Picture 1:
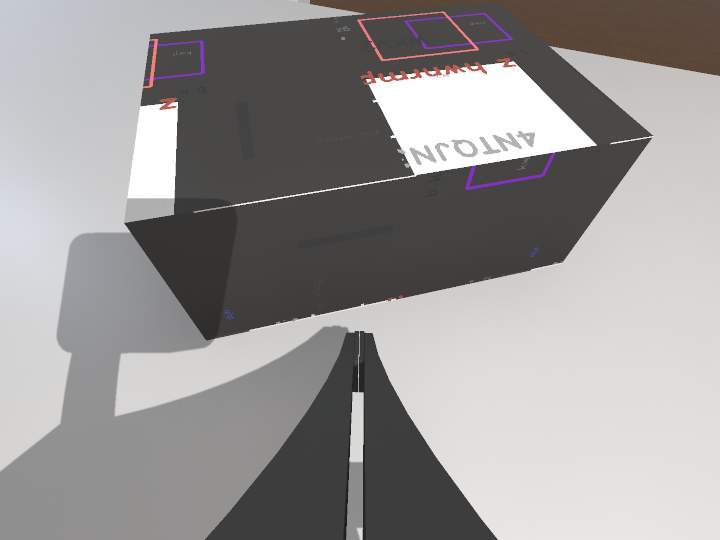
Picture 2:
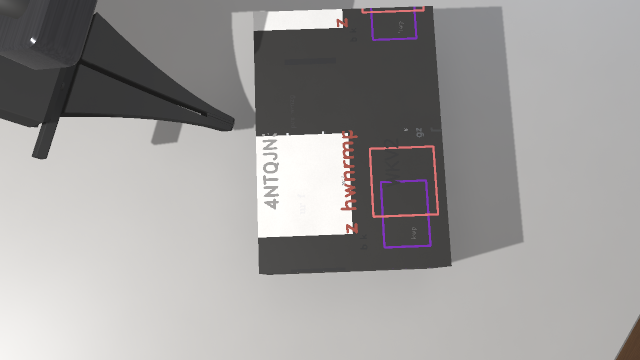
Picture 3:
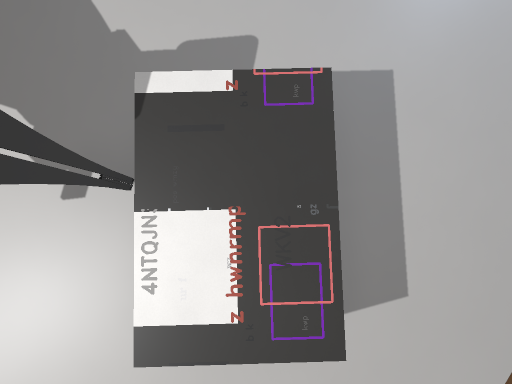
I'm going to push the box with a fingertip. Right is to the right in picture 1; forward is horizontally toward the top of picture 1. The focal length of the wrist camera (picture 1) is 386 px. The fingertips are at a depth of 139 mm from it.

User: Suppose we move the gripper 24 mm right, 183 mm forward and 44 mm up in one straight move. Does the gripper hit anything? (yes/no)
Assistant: yes

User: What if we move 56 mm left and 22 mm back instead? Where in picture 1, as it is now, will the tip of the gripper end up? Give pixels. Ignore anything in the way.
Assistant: (186, 406)

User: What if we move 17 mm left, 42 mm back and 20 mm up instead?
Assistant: (291, 460)

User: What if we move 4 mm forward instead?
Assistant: (359, 333)

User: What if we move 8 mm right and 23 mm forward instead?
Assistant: (379, 291)

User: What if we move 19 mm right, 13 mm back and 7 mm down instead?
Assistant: (411, 385)
